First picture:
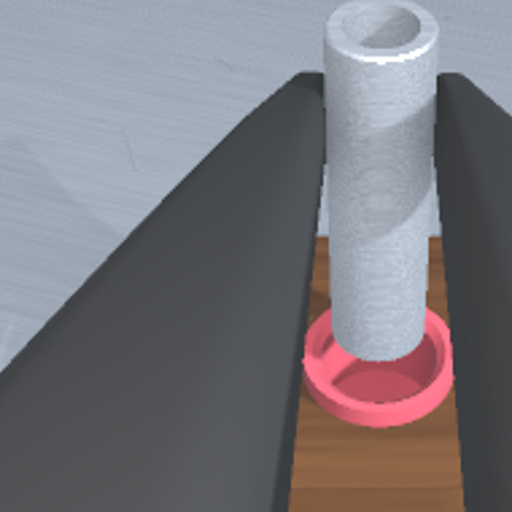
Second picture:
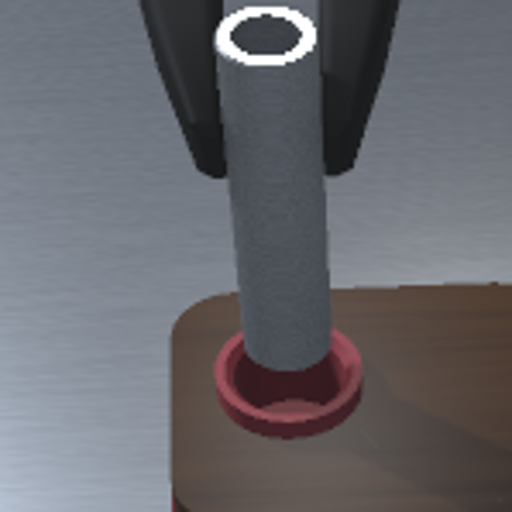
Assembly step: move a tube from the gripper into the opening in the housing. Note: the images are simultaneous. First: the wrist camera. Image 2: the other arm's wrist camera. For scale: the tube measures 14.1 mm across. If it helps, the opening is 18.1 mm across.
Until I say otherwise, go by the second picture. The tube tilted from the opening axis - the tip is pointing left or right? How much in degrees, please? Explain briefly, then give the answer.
Tip at x=287, y=340
50 mm back along its center line: x=268, y=69
If it were straight, that would be at x=268, y=69
The difference has a component of 0.0 px left
At about 7.3 px/mm, that's 0.0 / 7.3 = 0.0 mm
Its back end leans asin(0.0 / 50) = 0° that way
Answer: 0°

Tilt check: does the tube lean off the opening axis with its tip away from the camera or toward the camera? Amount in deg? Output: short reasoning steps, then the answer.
If it were straight, the tube would be seen about 47° from end-on
It's seen about 47° from end-on
Its back end leans 47 - 47 = 0°
Answer: 0°

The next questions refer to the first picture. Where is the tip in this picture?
x=378, y=326

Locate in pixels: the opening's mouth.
x=379, y=351

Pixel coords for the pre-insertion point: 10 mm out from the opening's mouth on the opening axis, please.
x=379, y=309

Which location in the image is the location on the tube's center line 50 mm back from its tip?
x=380, y=61

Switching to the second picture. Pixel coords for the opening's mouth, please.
x=288, y=369

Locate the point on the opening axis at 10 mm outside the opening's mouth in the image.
x=285, y=322

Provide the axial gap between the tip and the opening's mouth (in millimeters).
6.2 mm

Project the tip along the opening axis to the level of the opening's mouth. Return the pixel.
x=289, y=368

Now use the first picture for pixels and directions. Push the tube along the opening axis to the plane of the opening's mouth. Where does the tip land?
x=378, y=351
